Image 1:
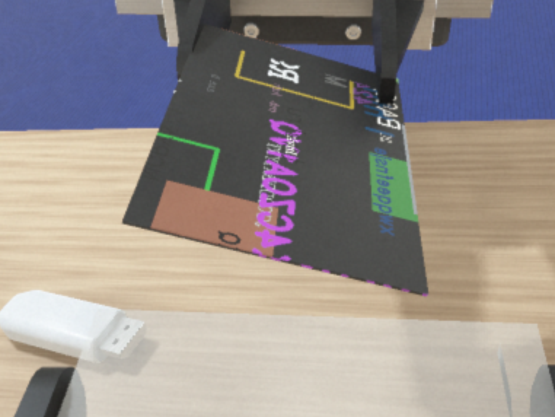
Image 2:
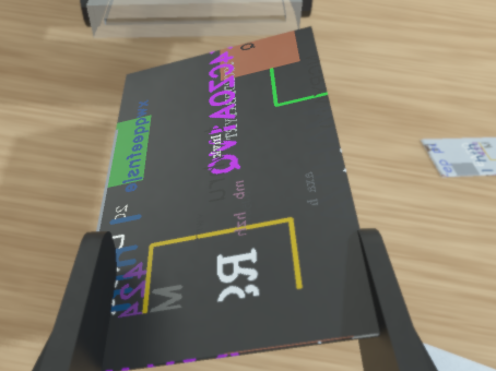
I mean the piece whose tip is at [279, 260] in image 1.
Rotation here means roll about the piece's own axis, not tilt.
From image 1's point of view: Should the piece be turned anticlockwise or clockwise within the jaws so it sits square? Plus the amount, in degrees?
16° anticlockwise
